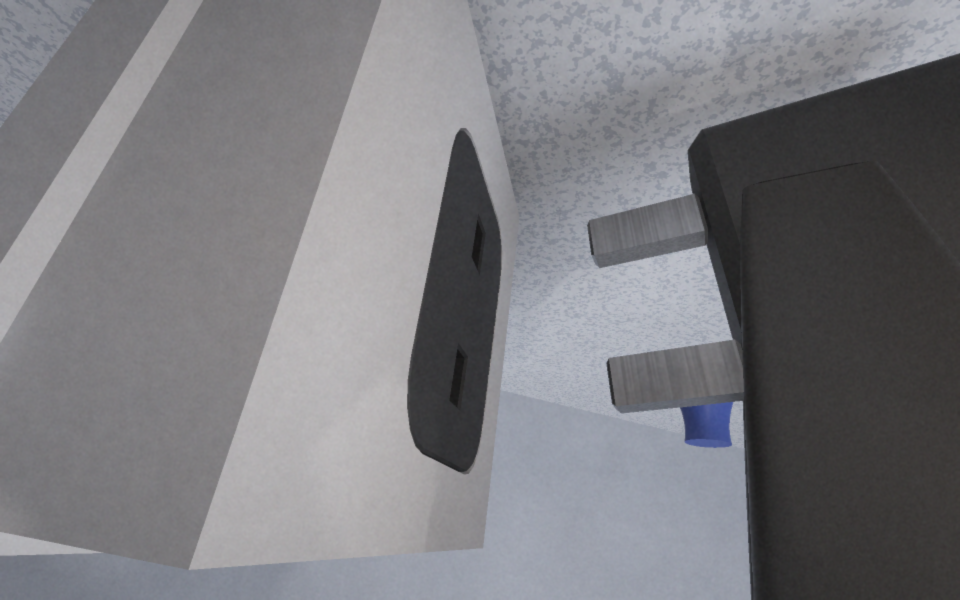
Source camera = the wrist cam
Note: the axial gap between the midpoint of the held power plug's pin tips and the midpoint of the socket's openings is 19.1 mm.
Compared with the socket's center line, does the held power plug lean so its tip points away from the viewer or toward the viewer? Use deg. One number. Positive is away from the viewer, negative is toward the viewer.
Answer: 7
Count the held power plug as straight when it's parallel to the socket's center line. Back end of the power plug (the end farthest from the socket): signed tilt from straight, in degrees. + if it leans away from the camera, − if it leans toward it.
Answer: -7°
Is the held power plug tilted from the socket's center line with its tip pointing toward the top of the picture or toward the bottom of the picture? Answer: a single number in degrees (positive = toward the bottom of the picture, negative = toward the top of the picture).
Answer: 12
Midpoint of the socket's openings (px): (469, 306)
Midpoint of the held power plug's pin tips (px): (600, 310)
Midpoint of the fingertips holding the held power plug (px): (797, 227)
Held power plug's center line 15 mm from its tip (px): (716, 288)
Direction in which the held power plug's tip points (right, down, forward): [-0.91, 0.20, 0.36]
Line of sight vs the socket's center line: 75°
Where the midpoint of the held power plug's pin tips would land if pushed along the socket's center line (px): (469, 306)
